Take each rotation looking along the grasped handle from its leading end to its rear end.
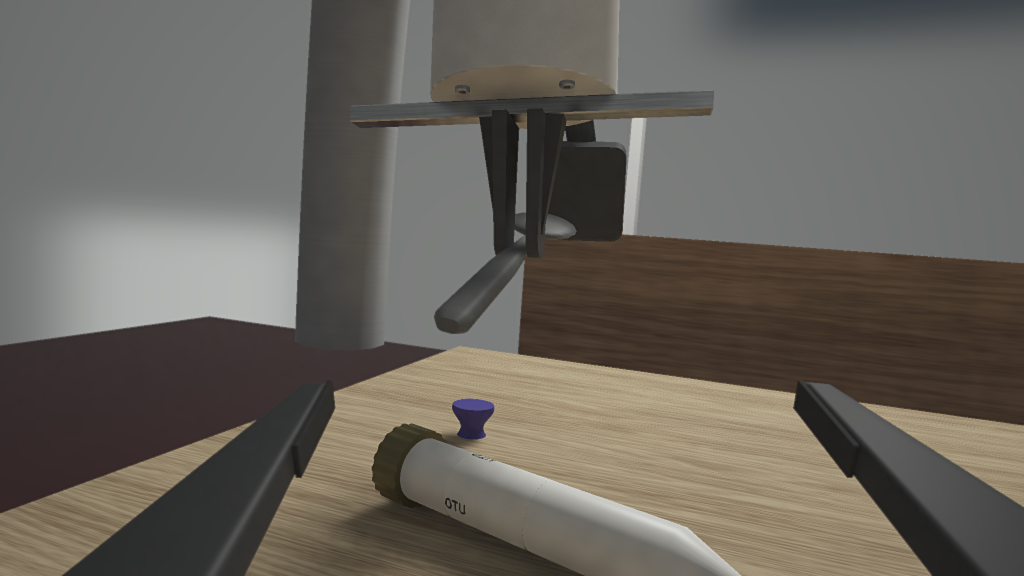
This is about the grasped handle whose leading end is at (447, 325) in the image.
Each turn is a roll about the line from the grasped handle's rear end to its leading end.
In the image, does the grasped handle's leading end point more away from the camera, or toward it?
Toward
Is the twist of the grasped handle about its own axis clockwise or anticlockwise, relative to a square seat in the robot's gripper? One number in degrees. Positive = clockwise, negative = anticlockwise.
13
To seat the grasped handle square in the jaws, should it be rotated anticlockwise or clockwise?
Anticlockwise
